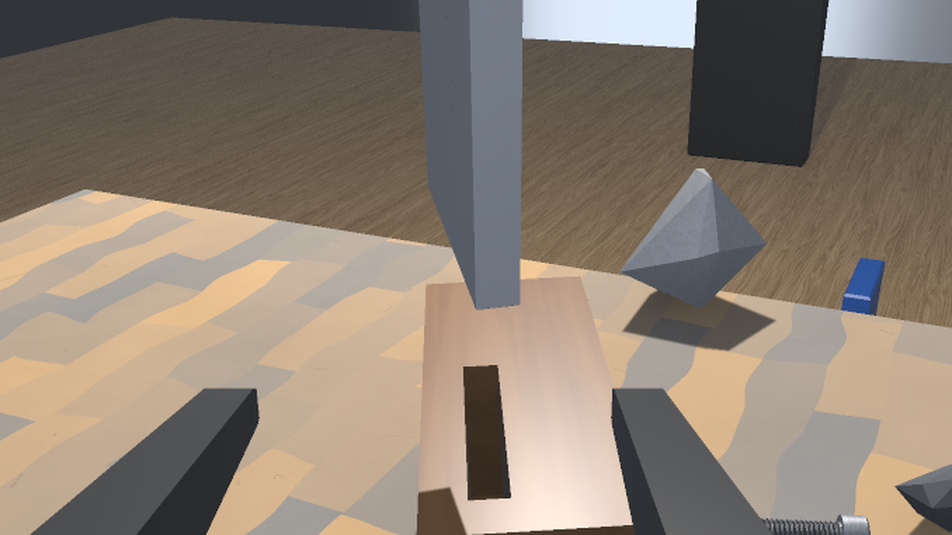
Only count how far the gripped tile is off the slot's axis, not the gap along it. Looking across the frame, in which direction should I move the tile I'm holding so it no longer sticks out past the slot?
To the right.
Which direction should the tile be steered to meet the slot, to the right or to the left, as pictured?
It should be steered to the right.
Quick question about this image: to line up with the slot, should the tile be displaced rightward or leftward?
It should be displaced rightward.
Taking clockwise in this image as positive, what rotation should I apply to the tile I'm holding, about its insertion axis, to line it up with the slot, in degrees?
+9°
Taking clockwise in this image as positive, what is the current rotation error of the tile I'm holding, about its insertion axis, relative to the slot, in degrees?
-9°
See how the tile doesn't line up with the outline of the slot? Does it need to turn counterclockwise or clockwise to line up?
clockwise
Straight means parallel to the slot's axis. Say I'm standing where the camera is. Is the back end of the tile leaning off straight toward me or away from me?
Toward
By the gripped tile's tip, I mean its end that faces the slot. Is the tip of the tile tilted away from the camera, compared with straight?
Yes
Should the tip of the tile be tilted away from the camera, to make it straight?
No
